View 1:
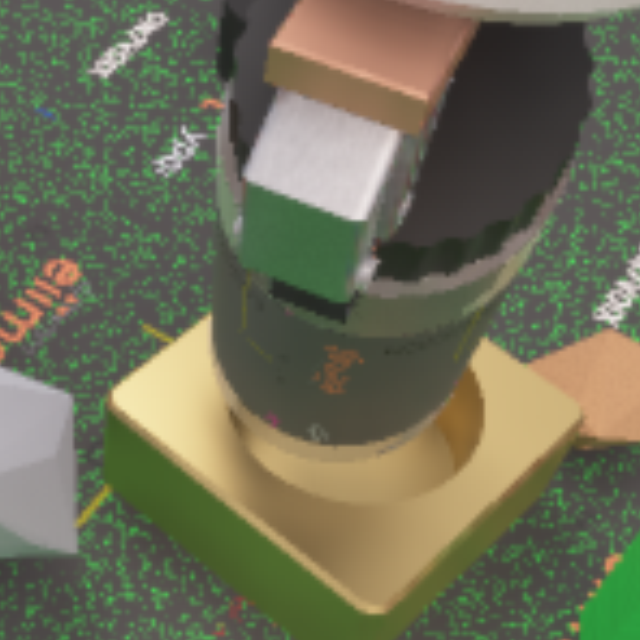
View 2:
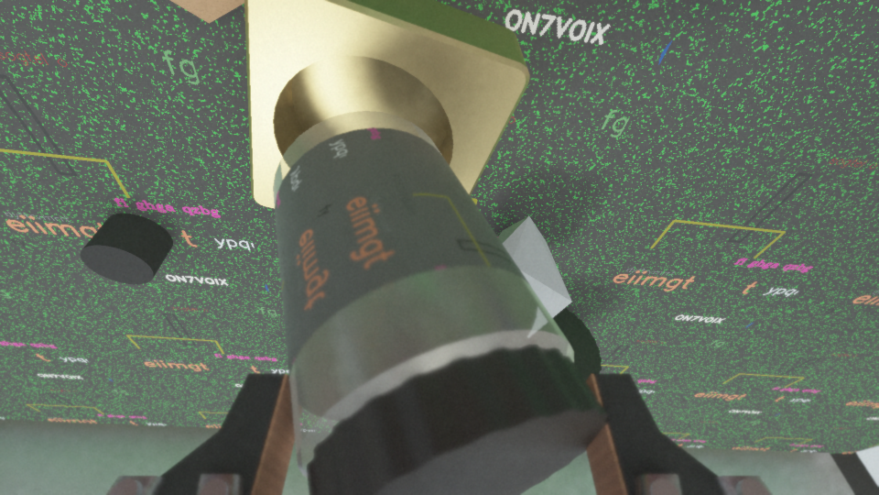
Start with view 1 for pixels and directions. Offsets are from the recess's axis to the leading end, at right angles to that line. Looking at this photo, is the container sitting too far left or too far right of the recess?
It's sitting too far left.

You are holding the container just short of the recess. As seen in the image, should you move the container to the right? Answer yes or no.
Yes

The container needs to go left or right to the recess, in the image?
Right

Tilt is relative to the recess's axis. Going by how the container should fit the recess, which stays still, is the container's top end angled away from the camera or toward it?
The top end is angled 20 degrees toward the camera.

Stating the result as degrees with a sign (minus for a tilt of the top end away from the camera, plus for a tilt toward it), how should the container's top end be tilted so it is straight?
-20°

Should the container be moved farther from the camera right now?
No

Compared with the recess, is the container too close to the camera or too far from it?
Too far
